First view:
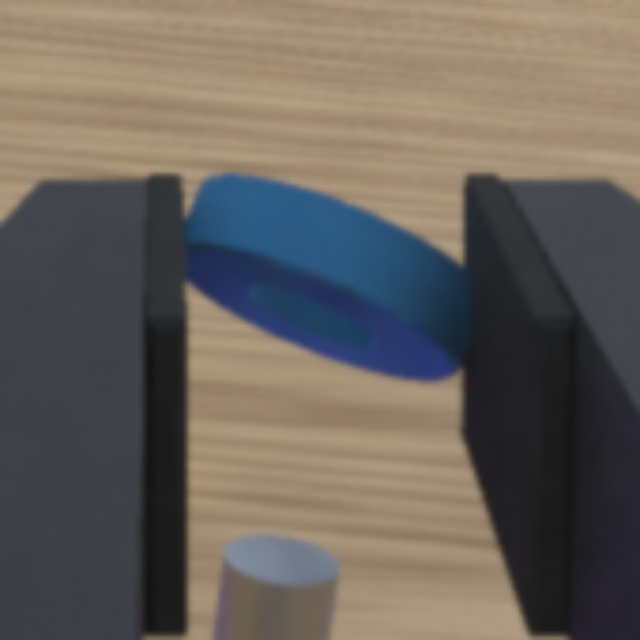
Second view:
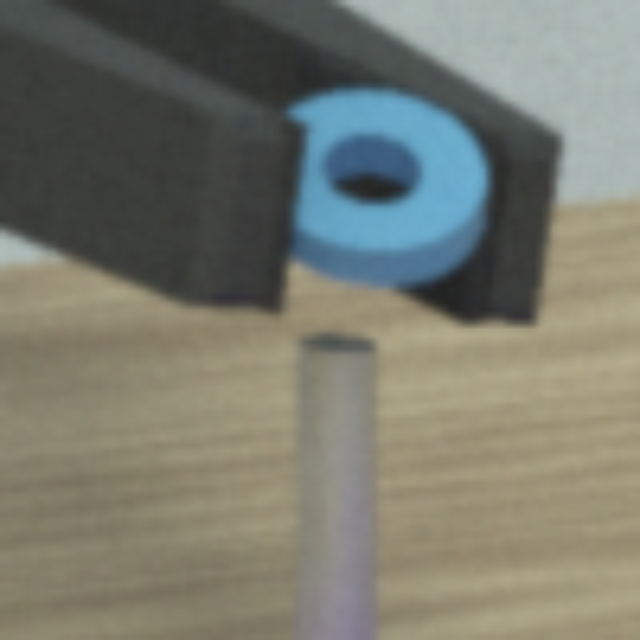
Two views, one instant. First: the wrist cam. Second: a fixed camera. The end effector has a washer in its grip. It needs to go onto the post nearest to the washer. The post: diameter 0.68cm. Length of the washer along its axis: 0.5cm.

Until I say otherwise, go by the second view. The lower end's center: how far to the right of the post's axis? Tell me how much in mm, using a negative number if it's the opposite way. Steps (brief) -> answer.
Lower end at (371, 208), post at (338, 343)
Gap along the axis ≈ 13.0 mm
Pushed straight on, it lands at (370, 358)
Its miss has a component of 32.3 px right
Scale that way ≈ 12.11 px/mm
Offset = 32.3 / 12.11 = 2.7 mm
=> 2.7

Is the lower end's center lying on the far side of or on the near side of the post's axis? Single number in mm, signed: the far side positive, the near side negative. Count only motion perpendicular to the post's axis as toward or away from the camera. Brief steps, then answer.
The second view: lower end at (371, 208), post at (338, 343)
The first view: lower end at (312, 317), post at (282, 559)
Let g be the gap along the axis, d the offset away from the second view's camera, and s the offset to the right in the second view
s ≈ 2.7 mm
In the second view it looks 11.5 mm out along the axis: 0.97 g + 0.23 d = 11.5
In the first view it looks 14.2 mm out along the axis: 0.92 g - 0.36 d + 0.17 s = 14.2
Solving: g = 13.0 mm, d = -4.9 mm
=> -4.9

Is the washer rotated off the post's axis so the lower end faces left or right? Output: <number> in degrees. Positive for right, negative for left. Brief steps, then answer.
Lower end at (371, 208)
10 mm back along its center line: (373, 126)
If it were straight, that would be at (371, 92)
The difference has a component of 1.4 px right
At about 12.28 px/mm, that's 1.4 / 12.28 = 0.1 mm
Its tail end leans asin(0.1 / 10) = 1° that way, so its lower end points left
=> -1

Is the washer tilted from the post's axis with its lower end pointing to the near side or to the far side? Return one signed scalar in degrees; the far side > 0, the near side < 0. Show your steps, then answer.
If it were straight, the washer would be seen about 78° from end-on
It's seen about 43° from end-on
Its tail end leans 78 - 43 = 35° to the near side, so its lower end points to the far side
=> 35
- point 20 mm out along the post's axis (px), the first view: (327, 232)
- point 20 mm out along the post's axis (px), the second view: (339, 114)
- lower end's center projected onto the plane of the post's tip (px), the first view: (284, 520)

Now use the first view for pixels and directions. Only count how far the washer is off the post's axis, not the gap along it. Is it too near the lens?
No

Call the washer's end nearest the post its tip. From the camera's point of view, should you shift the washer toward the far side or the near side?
The near side
